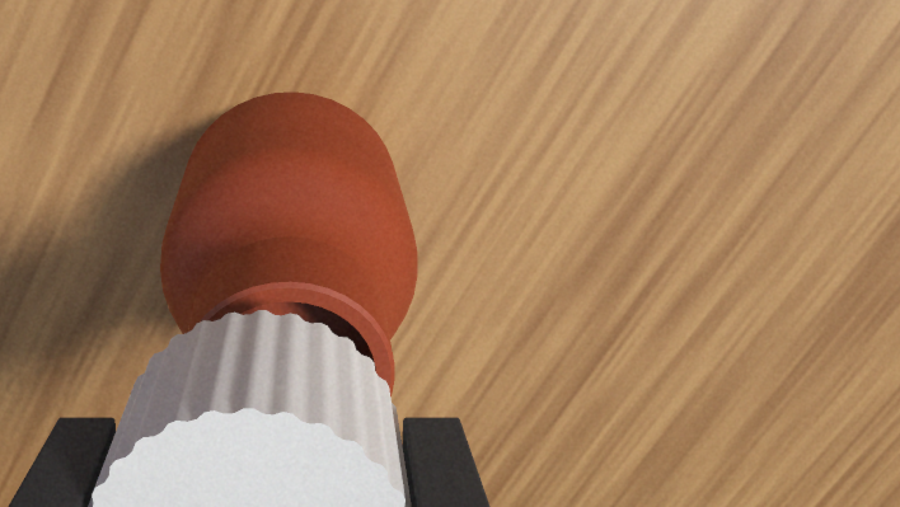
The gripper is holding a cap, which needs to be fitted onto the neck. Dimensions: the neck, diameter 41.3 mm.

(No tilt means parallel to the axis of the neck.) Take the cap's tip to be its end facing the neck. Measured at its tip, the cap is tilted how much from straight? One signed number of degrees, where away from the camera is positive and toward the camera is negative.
+4°

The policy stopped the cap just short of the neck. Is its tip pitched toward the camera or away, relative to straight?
Its tip is pitched away from the camera.

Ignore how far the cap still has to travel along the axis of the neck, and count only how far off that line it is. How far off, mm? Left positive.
4.4 mm

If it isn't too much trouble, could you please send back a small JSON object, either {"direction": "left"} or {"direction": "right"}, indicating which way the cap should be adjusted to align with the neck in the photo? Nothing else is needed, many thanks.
{"direction": "right"}

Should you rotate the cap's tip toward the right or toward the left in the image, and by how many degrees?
Toward the left, 2°

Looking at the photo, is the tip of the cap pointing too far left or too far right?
It's pointing too far right.

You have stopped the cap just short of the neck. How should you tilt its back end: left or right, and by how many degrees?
Right, 2°

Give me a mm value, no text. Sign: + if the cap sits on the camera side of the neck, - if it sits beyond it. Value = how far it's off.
-1.6

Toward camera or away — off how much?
1.6 mm away from the camera.
